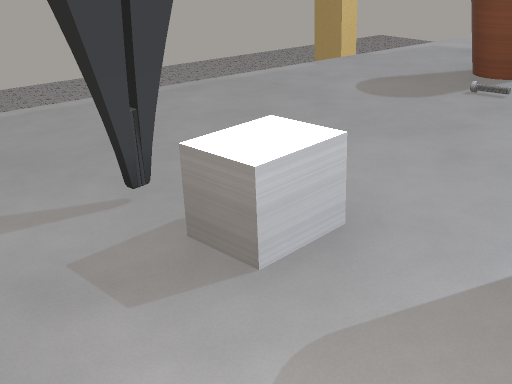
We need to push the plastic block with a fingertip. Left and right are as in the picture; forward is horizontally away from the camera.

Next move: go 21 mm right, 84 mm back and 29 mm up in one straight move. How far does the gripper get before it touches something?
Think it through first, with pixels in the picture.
Path of the gripper's tip: (138, 185) to (144, 199)
Height above the table: 7 mm to 35 mm
Nothing is in the way.
Answer: All the way
